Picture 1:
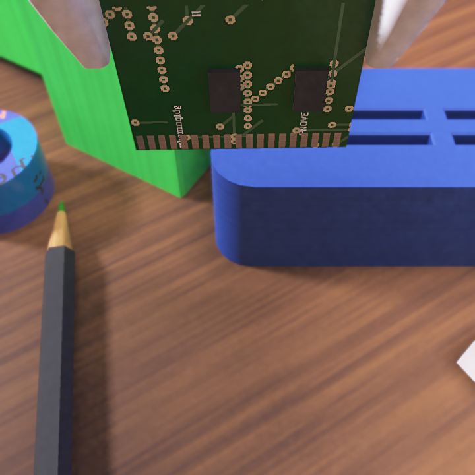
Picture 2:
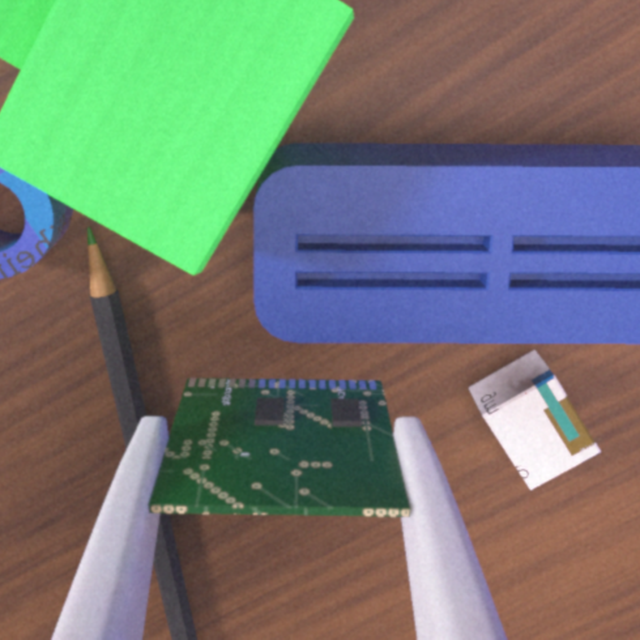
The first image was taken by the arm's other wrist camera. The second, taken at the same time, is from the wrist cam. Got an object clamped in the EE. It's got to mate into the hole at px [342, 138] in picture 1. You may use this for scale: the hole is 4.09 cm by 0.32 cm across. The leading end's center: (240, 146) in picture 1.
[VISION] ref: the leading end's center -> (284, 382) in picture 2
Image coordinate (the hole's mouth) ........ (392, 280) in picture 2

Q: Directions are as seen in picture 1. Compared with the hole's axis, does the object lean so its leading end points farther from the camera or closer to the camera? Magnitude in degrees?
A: 0.7 degrees farther

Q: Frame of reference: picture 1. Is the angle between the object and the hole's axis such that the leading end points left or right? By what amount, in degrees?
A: 1.1 degrees right

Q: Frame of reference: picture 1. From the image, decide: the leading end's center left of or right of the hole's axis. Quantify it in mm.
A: 20 mm left

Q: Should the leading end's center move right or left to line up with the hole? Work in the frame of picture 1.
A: Right

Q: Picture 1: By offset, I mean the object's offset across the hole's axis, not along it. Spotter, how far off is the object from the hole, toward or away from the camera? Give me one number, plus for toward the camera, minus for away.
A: +20 mm

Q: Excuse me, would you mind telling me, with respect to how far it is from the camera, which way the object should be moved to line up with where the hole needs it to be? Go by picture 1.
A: Farther from the camera
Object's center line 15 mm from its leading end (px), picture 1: (239, 82)
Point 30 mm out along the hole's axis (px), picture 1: (367, 19)
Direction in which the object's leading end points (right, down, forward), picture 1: [0.02, 0.57, 0.82]
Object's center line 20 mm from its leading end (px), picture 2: (282, 433)
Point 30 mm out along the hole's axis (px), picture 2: (415, 335)
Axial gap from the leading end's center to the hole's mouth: 14 mm
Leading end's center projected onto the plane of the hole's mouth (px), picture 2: (284, 352)
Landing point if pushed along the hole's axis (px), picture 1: (240, 195)

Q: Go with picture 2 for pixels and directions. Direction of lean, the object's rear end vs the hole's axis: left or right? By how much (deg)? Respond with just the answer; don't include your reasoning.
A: 1.3 degrees left
